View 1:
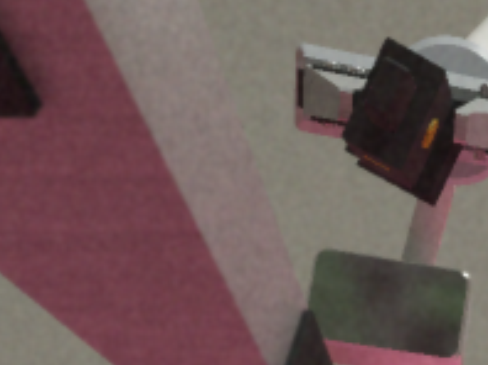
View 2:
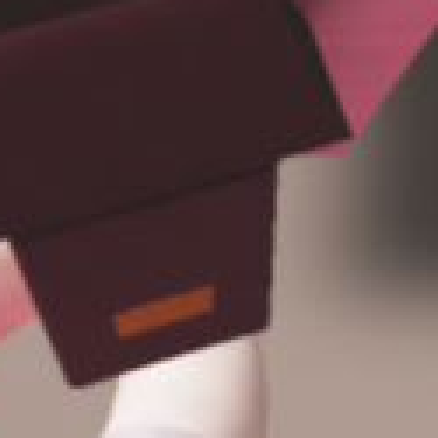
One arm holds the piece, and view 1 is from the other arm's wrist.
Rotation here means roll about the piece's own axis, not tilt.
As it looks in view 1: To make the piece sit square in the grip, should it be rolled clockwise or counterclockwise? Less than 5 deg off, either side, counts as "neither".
Counterclockwise
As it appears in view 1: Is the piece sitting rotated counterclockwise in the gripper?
No
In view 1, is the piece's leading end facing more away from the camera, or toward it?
Toward
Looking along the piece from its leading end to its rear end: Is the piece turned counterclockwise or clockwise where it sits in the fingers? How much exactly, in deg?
Clockwise, 19 deg
